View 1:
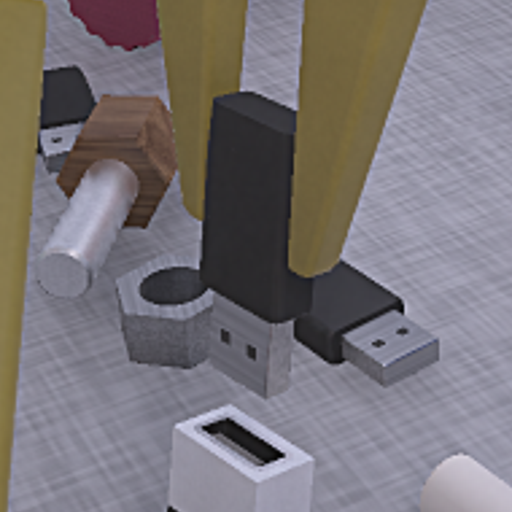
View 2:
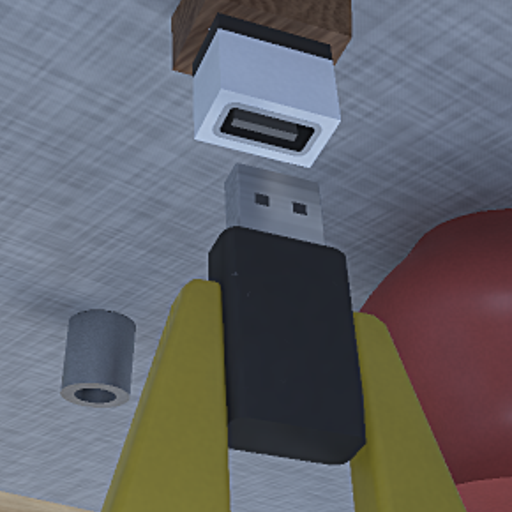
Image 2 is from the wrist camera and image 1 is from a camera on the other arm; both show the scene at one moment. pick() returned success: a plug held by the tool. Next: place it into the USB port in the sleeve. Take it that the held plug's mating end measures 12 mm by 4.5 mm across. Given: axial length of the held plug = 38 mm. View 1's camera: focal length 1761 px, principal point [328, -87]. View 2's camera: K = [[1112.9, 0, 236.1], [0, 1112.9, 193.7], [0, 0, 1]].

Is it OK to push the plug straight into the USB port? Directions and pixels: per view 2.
Yes. It's lined up and straight, so push it straight in.
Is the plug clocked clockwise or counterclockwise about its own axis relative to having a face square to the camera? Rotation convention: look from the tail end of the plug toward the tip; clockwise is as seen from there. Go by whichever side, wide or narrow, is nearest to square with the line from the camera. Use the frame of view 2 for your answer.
Clockwise
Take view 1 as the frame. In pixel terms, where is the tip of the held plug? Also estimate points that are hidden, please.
[248, 378]
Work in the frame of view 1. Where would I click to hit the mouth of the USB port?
[243, 441]
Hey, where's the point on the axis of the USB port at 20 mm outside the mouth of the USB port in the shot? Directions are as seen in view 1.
[253, 308]
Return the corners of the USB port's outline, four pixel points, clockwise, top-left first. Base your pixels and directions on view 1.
[199, 427], [227, 417], [287, 456], [259, 468]
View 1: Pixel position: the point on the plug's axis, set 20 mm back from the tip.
[258, 242]
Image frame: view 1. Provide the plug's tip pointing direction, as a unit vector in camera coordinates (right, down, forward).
[-0.08, 0.97, 0.23]
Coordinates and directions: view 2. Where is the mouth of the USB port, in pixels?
[267, 129]
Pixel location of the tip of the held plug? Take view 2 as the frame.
[271, 181]
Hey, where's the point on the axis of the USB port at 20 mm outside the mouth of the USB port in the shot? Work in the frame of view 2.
[276, 242]
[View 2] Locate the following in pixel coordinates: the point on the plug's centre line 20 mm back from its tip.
[280, 305]
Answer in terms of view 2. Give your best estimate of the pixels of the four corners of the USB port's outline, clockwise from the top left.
[231, 106], [316, 128], [301, 152], [217, 131]
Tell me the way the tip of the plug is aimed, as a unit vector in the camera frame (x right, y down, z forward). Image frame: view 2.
[-0.04, -0.76, 0.65]
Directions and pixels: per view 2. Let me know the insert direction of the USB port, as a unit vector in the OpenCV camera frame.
[-0.04, -0.75, 0.66]
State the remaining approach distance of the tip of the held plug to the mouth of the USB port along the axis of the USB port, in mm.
9.7 mm
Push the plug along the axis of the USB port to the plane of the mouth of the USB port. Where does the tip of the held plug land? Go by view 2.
[267, 130]
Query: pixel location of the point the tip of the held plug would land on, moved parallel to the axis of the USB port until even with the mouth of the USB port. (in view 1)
[243, 442]
